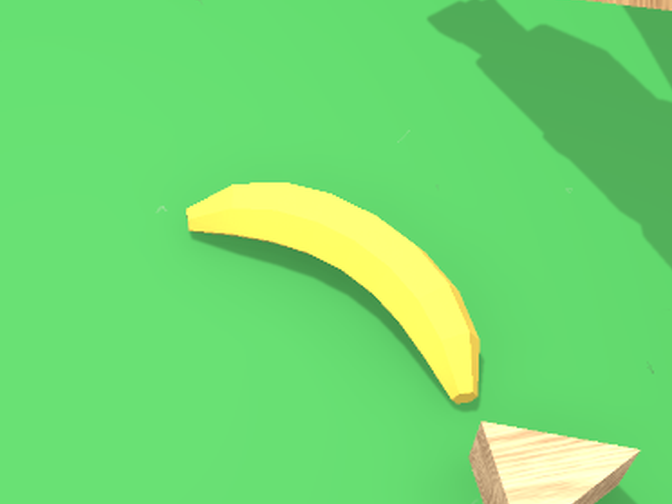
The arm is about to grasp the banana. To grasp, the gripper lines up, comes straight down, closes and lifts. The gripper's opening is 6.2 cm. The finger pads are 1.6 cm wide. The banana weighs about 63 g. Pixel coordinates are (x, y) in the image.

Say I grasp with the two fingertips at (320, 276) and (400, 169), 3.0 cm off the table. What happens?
The fingers miss it, and close on air.
